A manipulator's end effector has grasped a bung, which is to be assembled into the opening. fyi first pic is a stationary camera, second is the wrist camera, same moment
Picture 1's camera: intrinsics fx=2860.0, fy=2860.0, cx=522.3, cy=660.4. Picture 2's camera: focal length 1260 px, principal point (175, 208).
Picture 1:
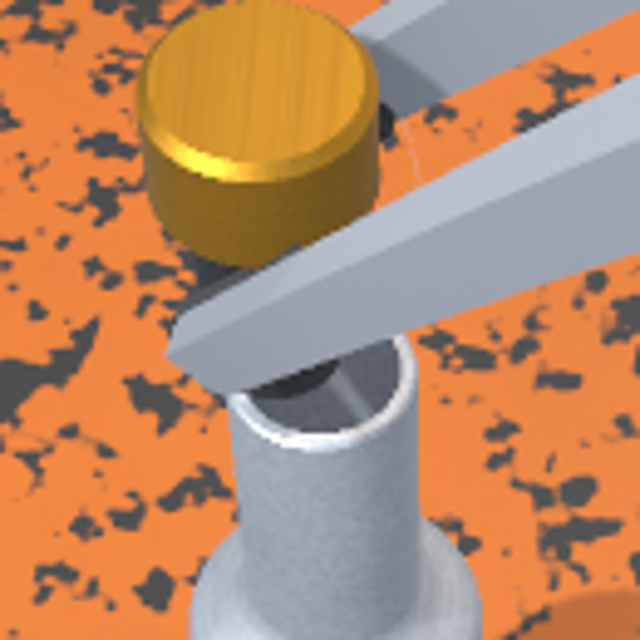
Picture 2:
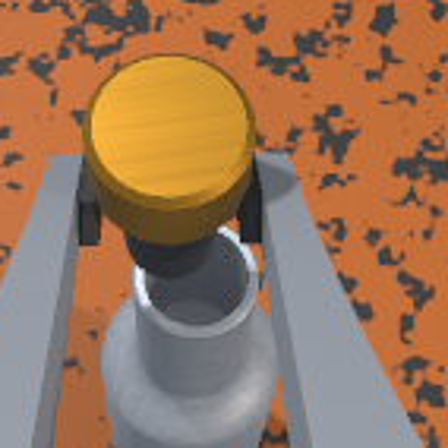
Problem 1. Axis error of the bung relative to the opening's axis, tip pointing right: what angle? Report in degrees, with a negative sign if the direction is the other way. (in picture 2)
0
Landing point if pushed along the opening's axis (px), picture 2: (169, 255)
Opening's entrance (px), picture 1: (321, 369)
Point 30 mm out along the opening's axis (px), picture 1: (307, 134)

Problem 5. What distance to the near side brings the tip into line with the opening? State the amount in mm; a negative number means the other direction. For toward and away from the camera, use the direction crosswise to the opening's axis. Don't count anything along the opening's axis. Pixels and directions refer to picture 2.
2.7

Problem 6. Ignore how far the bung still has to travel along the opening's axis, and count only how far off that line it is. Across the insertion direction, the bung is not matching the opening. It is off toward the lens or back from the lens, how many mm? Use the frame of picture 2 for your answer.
Back from the lens, 2.7 mm.
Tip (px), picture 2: (169, 236)
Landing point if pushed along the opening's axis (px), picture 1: (280, 395)
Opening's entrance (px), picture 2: (196, 275)
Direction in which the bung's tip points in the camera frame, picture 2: [0.00, 0.38, 0.92]

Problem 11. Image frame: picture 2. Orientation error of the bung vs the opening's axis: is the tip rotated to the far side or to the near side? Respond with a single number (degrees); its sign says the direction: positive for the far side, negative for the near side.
0
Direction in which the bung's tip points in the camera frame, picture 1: [-0.03, 0.52, 0.85]
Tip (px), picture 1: (276, 345)
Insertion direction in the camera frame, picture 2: [-0.01, 0.39, 0.92]
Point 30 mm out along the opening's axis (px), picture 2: (201, 184)
